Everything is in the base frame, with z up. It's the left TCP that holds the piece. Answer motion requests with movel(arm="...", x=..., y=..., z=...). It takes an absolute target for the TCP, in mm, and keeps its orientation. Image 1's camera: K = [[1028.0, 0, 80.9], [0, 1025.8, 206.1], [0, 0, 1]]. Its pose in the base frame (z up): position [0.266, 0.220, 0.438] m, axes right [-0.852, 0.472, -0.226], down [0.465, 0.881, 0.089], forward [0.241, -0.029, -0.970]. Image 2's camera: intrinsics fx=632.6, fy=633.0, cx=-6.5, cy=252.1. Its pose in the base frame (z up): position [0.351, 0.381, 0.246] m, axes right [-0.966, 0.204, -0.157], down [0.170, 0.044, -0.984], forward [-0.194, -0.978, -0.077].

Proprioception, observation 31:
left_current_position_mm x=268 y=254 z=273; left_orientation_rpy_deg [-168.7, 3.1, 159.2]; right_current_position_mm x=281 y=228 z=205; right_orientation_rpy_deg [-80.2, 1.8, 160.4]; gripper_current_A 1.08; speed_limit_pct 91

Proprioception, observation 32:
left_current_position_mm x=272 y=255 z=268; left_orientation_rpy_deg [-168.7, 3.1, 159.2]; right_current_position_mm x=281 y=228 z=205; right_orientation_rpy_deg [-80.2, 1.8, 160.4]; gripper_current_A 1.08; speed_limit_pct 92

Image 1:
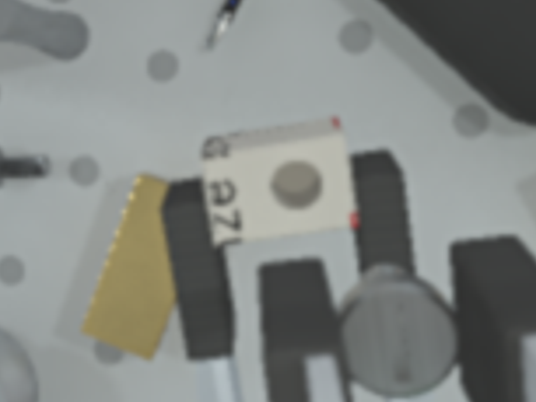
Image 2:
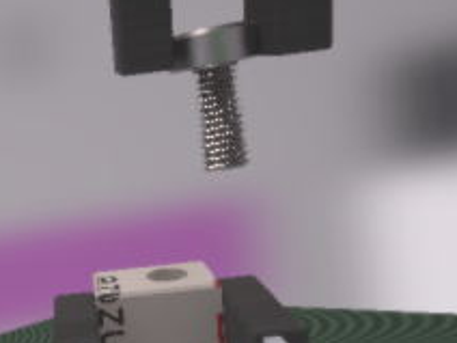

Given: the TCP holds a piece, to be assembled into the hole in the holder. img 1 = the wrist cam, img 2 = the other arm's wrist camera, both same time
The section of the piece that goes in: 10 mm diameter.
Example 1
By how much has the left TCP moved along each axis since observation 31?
x=4 y=1 z=-5
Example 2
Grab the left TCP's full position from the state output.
x=272 y=255 z=268
